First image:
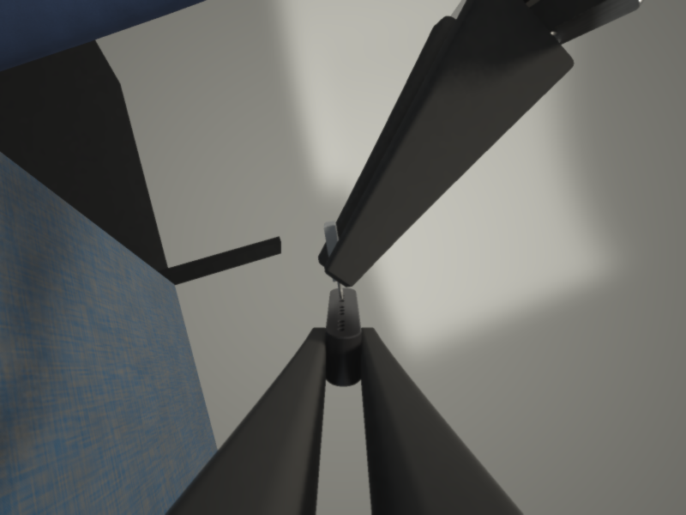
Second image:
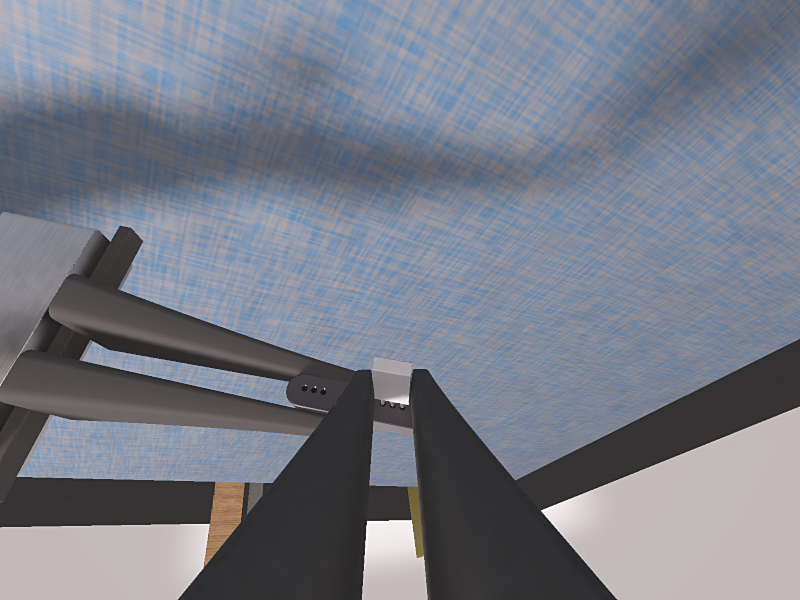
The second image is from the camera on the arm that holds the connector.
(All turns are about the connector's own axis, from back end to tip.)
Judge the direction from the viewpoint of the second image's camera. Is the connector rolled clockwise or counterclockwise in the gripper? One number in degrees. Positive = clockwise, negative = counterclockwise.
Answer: 12
